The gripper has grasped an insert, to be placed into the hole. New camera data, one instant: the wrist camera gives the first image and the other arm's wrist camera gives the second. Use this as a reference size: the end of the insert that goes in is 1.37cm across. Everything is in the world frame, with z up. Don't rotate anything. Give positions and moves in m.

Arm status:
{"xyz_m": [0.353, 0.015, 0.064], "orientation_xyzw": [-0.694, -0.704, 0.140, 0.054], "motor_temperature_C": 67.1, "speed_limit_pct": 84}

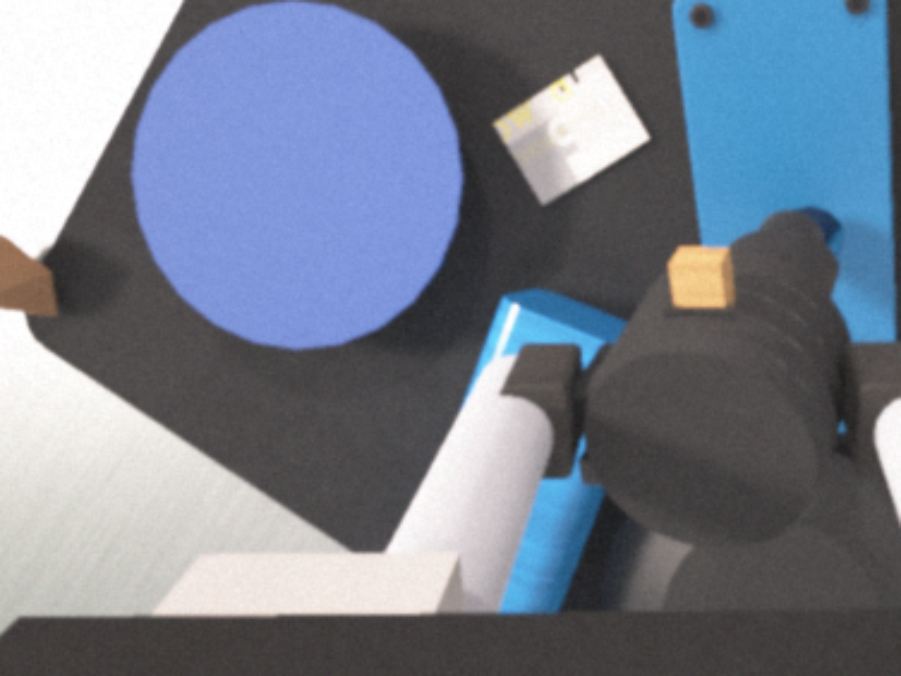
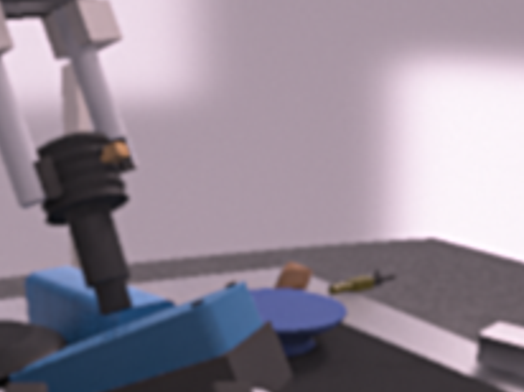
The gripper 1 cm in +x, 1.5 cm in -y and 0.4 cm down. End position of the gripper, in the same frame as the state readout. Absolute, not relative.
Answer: [0.363, 0.000, 0.060]
